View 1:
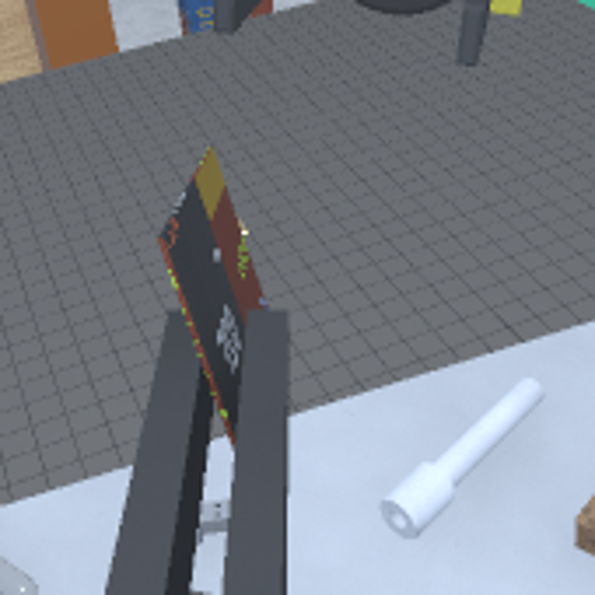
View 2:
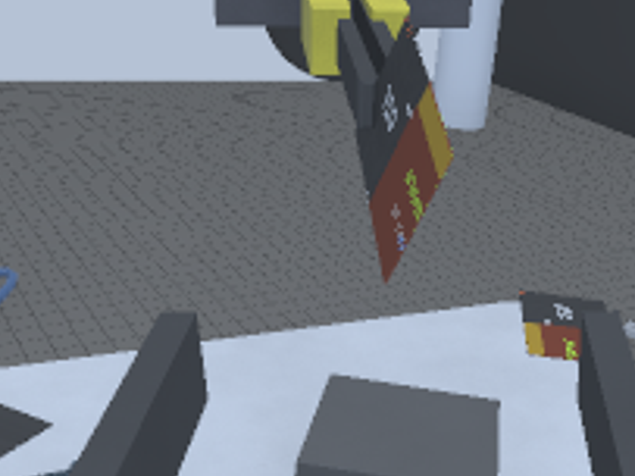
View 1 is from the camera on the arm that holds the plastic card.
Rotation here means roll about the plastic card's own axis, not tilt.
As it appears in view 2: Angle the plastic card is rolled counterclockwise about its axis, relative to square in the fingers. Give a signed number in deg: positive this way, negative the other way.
-18
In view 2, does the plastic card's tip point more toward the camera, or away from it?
toward
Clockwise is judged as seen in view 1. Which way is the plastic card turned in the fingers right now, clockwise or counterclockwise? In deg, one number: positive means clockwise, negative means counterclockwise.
-18
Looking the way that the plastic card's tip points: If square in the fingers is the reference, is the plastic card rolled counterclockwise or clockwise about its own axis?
counterclockwise
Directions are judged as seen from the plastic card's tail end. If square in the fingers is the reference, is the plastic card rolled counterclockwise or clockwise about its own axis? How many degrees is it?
counterclockwise, 18°
